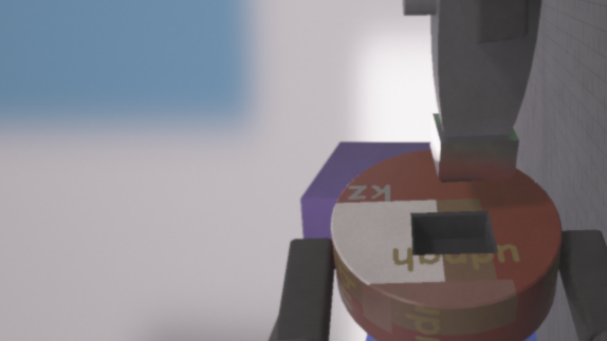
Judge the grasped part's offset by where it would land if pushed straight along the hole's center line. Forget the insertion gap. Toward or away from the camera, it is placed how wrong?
Too far away from the camera

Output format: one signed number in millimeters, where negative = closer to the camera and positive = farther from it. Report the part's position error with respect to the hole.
7

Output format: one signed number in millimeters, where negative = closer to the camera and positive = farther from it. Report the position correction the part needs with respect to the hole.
-7

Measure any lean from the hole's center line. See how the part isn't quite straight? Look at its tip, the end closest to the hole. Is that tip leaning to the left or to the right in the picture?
Left

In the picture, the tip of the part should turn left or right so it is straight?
right

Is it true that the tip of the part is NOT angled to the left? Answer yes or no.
no

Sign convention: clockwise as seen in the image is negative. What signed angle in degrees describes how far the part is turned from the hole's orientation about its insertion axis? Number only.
4.2

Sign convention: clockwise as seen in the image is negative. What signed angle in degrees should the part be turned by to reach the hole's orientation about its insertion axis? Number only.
-4.2

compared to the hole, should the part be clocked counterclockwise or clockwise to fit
clockwise

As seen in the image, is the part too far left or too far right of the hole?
Too far right

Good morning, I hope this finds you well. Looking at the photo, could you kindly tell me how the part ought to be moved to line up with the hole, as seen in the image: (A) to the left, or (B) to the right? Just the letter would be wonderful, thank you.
A

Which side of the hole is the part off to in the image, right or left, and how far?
Right, 4 mm
